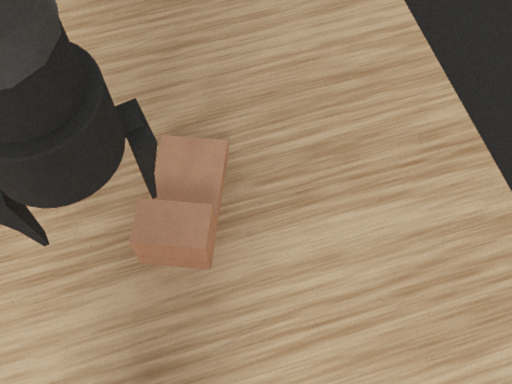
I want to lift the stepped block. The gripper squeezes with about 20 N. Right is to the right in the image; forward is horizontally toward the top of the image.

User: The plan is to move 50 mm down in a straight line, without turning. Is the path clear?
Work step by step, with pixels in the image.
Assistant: Path of the gripper's tip: (99, 215) to (115, 241)
Height above the table: 63 mm to 13 mm
After 18 mm, a finger hits the stepped block at (156, 199).
Answer: No.
